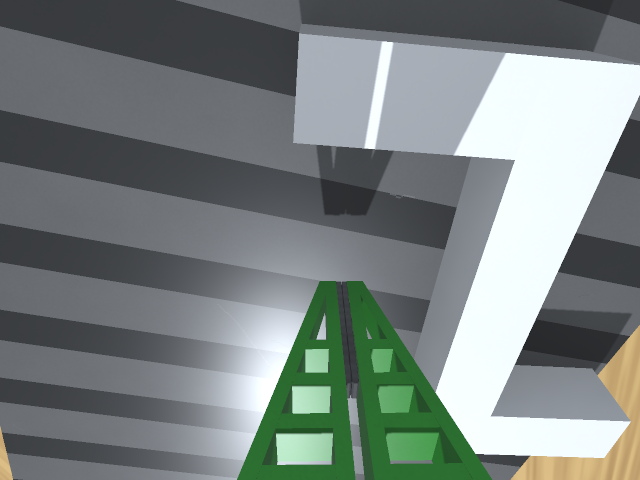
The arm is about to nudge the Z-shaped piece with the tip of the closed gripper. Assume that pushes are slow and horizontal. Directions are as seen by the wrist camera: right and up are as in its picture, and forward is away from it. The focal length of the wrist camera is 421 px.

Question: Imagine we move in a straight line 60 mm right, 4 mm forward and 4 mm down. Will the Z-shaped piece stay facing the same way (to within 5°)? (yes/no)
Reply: yes
